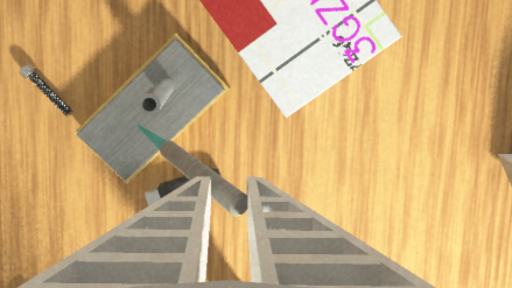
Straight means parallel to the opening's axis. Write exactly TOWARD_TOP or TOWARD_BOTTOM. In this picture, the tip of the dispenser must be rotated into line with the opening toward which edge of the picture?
TOWARD_BOTTOM

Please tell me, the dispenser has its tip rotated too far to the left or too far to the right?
Too far to the left.

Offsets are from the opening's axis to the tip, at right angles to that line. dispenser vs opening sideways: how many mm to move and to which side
2 mm, right

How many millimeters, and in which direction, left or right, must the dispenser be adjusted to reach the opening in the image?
2 mm, right

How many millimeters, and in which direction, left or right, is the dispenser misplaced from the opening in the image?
2 mm, left

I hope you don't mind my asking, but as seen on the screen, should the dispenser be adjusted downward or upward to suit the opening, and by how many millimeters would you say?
Upward, 4 mm

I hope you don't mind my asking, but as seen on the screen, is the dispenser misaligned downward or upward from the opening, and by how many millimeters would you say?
Downward, 4 mm

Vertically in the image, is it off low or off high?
Low
